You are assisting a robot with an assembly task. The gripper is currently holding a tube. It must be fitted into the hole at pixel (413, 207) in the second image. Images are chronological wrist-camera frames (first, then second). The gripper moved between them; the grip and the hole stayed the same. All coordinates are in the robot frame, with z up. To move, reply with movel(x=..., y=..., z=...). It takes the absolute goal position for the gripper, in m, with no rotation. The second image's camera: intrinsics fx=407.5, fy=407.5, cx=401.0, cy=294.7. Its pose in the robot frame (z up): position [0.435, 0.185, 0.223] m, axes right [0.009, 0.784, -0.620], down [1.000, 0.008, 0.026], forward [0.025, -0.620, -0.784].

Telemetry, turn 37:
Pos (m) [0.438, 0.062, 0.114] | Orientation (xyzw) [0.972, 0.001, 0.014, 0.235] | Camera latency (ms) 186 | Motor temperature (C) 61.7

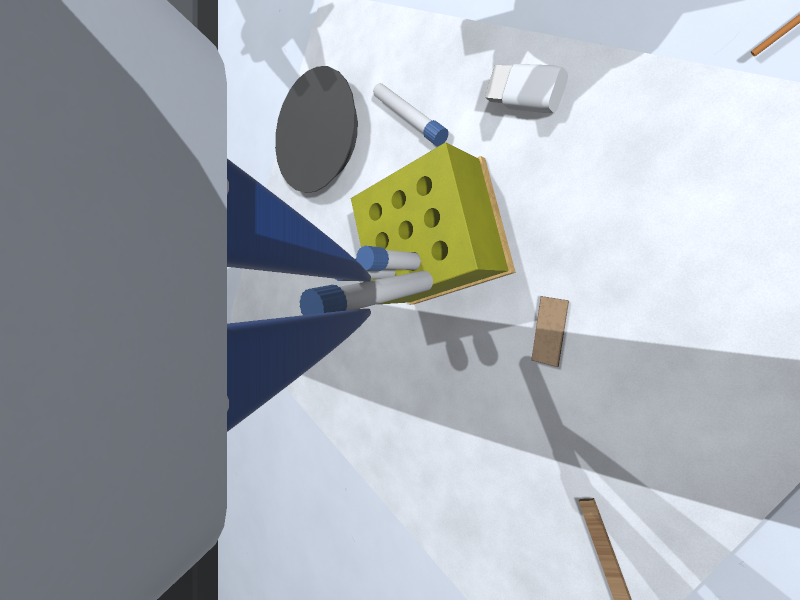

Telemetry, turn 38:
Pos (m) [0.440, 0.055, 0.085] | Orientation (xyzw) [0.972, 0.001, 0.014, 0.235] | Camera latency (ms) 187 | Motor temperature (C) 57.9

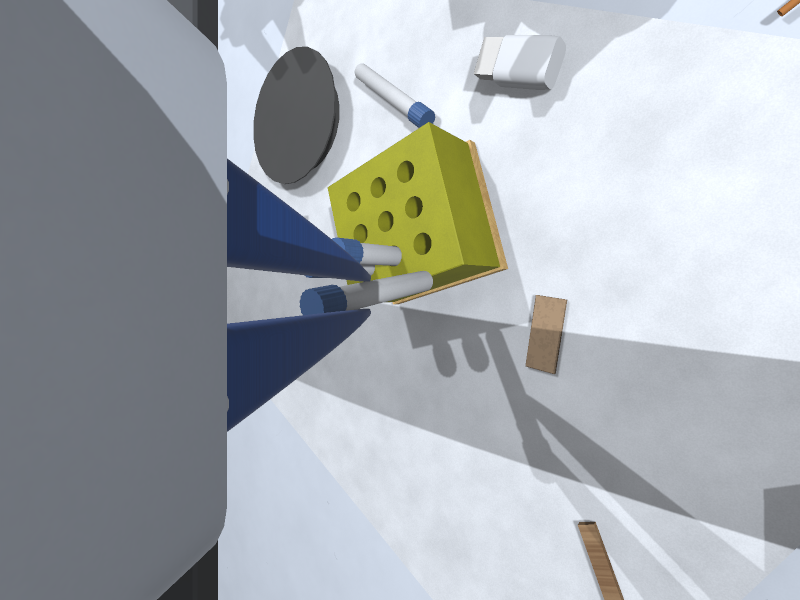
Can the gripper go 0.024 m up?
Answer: movel(x=0.440, y=0.055, z=0.109)
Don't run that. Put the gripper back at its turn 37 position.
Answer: movel(x=0.438, y=0.062, z=0.114)
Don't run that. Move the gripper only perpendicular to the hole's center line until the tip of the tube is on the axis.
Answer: movel(x=0.398, y=0.047, z=0.085)
